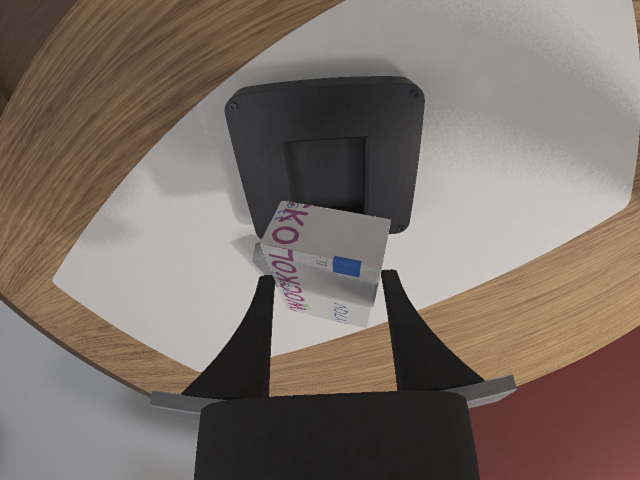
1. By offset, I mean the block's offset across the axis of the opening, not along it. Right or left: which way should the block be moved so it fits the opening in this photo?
left
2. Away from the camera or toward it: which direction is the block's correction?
Away from the camera.
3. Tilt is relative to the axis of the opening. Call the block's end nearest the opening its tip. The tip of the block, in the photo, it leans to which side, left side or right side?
right
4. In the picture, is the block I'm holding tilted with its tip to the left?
No
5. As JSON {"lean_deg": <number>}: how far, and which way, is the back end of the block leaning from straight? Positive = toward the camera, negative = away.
{"lean_deg": -9}
